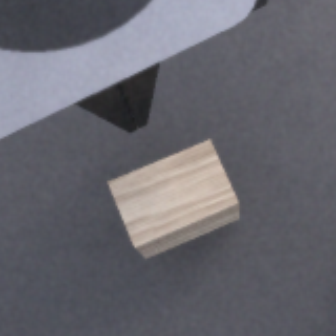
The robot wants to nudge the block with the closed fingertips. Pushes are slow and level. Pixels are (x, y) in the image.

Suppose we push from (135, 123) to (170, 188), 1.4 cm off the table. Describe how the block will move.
It slides along with almost no turn.

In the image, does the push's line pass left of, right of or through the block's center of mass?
Through it

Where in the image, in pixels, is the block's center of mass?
(177, 201)

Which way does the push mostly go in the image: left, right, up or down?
down
